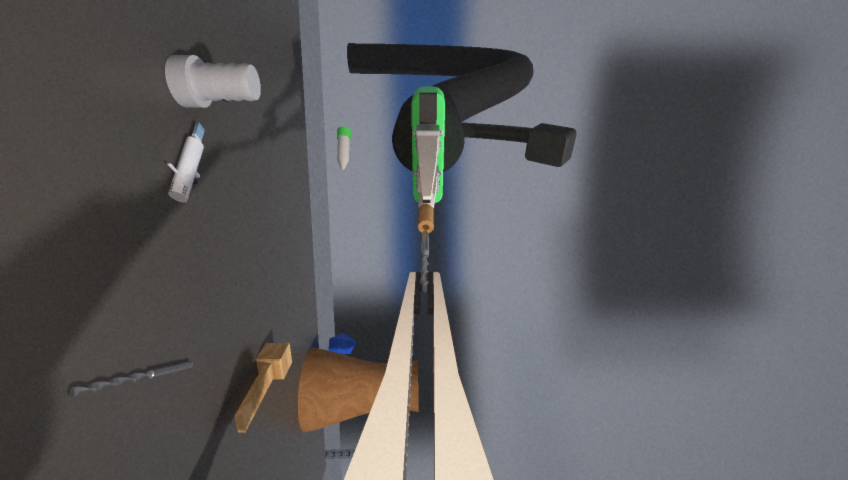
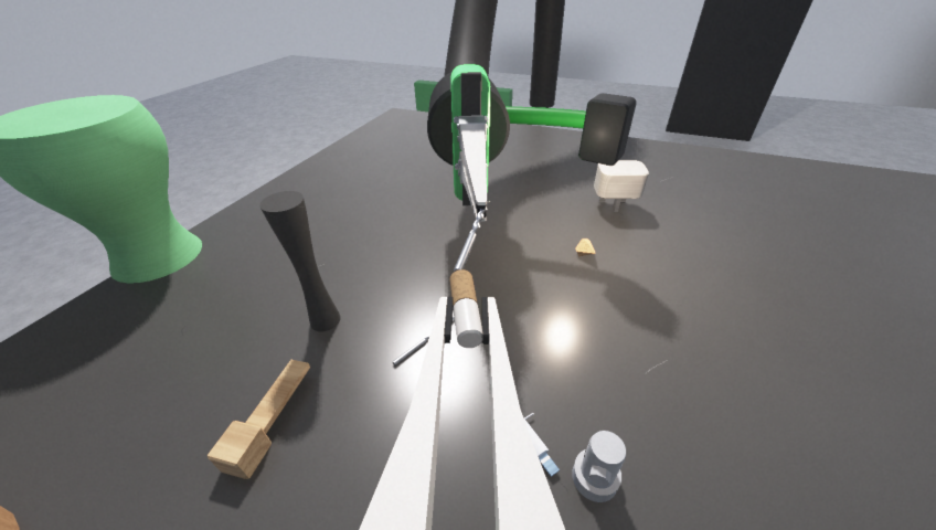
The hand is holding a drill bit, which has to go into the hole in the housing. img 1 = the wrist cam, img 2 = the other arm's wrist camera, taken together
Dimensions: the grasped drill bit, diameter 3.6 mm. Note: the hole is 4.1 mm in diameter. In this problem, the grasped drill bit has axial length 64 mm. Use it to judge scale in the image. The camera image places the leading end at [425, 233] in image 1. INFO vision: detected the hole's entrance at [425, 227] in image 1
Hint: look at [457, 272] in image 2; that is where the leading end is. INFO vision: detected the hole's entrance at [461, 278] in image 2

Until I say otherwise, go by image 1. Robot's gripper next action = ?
Tilt the drill bit's tail end 19 deg further from the camera, pivoting on its leading end. Move the drill bit 1.2 mm nearer to the camera. Then slide it straight in.
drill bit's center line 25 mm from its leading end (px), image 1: [425, 250]
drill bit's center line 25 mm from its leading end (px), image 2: [471, 239]
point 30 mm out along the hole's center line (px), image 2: [455, 238]
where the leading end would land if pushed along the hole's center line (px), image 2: [458, 278]
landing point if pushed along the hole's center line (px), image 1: [425, 229]

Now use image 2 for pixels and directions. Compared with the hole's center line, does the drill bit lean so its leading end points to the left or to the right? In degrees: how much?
19 deg left
